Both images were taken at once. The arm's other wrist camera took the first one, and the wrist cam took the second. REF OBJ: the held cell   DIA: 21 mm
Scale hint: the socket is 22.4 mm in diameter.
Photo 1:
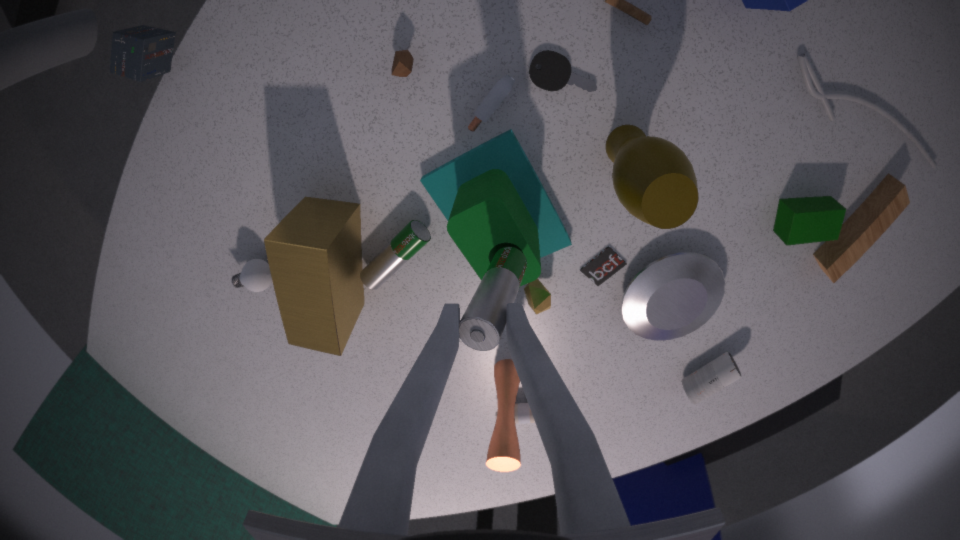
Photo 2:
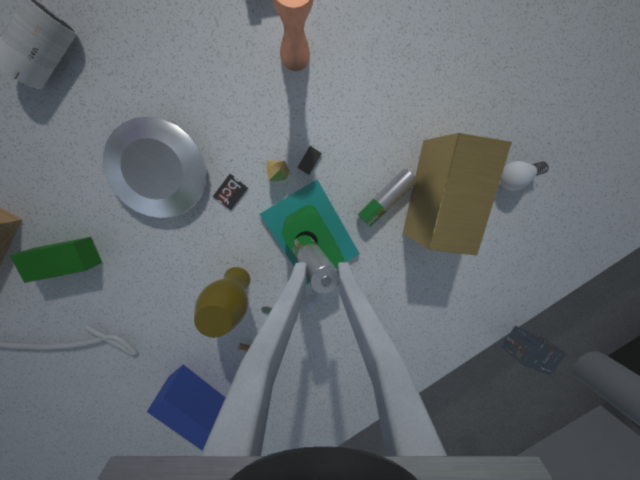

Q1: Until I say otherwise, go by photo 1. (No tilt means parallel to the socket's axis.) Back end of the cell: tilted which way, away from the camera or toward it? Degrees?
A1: Toward the camera, 4°
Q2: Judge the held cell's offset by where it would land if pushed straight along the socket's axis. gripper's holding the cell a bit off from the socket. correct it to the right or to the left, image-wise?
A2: to the left
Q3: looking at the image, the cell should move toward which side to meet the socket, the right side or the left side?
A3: the left side
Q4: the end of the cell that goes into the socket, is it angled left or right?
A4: right
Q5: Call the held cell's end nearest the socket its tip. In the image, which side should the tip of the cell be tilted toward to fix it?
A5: Left
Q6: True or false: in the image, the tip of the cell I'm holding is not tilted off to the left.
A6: True
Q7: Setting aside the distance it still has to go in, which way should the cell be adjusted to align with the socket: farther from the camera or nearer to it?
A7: Farther
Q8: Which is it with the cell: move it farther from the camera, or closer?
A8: Move it farther from the camera, 1 mm.
